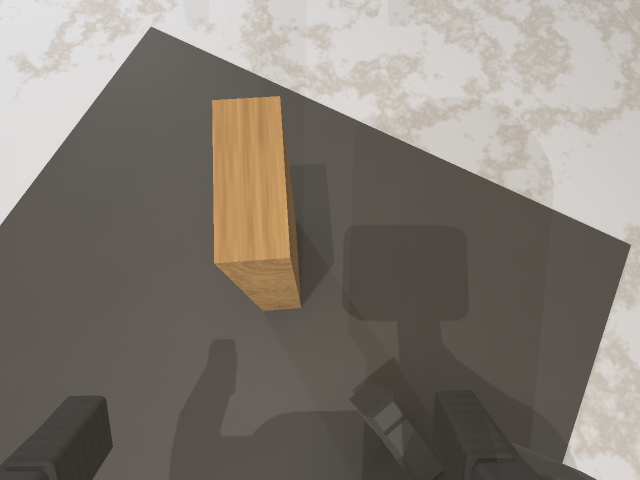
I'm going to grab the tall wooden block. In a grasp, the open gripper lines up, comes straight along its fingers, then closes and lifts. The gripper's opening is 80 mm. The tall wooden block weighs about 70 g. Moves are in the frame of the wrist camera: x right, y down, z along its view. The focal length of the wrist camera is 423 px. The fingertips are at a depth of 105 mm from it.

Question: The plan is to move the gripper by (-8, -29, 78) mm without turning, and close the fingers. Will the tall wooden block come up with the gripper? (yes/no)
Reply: yes

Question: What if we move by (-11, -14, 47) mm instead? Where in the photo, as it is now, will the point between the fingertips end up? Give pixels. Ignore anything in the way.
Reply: (255, 324)

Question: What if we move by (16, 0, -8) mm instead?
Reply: (338, 435)

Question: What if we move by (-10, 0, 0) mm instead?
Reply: (230, 419)

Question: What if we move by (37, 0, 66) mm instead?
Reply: (382, 350)

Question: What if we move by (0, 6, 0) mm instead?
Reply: (272, 443)

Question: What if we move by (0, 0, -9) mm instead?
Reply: (267, 435)
